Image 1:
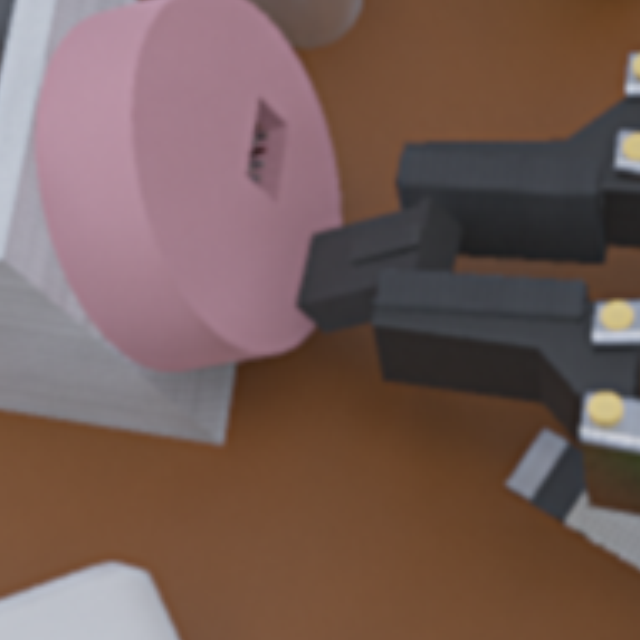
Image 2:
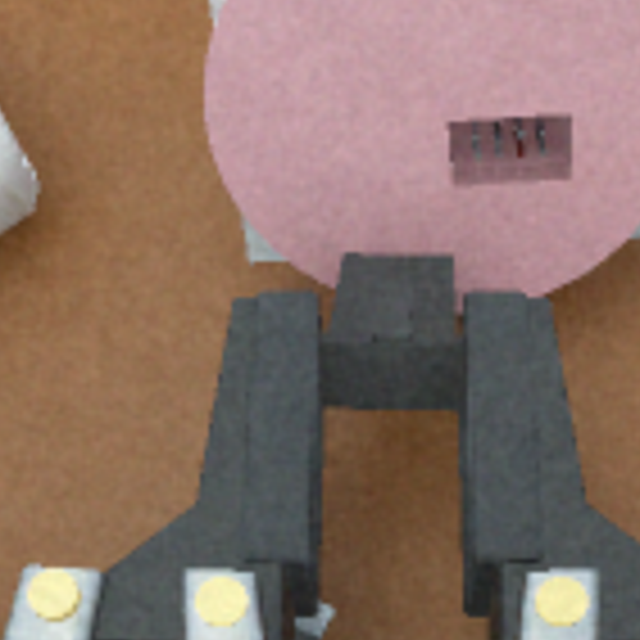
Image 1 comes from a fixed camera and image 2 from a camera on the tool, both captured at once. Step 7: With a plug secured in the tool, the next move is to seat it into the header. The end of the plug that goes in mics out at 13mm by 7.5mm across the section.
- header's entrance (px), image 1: (268, 150)
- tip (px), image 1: (316, 283)
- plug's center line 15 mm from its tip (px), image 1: (399, 263)
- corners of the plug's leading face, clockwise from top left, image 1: (310, 234), (339, 261), (323, 334), (293, 306)
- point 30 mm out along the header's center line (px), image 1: (445, 109)
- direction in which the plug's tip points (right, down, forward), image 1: [-0.75, 0.24, 0.62]
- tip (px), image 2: (398, 281)
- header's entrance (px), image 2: (510, 150)
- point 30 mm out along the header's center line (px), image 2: (534, 292)
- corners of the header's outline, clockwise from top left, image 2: (447, 121), (571, 113), (572, 179), (452, 187)
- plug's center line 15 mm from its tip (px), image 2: (393, 343)
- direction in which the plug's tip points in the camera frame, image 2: [0.04, -0.37, 0.93]
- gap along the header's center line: 0.0006 m
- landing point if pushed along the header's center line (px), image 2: (398, 279)
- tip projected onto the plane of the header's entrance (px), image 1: (313, 284)
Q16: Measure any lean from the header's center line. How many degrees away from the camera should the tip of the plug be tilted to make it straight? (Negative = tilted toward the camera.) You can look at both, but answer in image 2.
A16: -5°
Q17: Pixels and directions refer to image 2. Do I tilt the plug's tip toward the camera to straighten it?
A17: Yes.
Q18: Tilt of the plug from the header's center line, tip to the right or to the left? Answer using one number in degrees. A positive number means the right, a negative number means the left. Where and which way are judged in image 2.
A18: 1
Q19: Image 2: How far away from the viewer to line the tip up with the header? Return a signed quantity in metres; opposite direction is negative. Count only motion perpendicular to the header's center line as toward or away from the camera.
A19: -0.0159
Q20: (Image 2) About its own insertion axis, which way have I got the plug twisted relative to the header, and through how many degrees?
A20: Clockwise, through 5 degrees.
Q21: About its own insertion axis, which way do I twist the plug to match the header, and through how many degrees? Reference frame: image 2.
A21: Counterclockwise, through 5 degrees.
